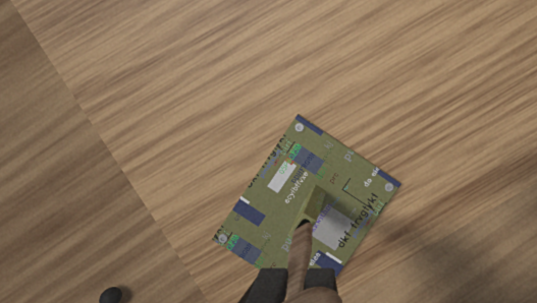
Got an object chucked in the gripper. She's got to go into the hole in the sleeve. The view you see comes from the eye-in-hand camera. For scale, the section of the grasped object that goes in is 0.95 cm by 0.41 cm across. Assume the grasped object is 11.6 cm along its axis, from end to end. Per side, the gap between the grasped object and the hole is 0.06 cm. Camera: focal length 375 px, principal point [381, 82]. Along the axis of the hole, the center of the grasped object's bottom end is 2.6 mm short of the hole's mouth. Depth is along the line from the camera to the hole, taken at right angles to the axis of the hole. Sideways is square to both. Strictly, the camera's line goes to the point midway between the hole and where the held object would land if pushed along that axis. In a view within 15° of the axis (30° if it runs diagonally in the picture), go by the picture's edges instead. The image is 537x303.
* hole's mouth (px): [302, 228]
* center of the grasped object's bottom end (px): [303, 227]
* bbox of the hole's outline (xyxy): [293, 218, 310, 238]
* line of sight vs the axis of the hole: 26°
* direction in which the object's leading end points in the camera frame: [-0.17, 0.11, 0.98]
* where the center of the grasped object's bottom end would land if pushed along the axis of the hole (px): [304, 225]
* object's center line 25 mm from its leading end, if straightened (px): [293, 254]

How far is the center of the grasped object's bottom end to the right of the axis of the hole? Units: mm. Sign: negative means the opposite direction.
+0.4

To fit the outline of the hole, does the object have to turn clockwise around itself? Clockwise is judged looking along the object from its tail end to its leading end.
no

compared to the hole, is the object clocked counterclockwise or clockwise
clockwise

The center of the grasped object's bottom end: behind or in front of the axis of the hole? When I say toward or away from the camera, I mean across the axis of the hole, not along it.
in front

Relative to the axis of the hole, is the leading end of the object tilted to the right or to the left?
left

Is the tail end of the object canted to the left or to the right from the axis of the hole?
right

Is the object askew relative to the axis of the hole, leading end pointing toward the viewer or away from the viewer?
away

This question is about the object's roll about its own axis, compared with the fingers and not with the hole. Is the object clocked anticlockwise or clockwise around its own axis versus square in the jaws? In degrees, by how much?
29° anticlockwise
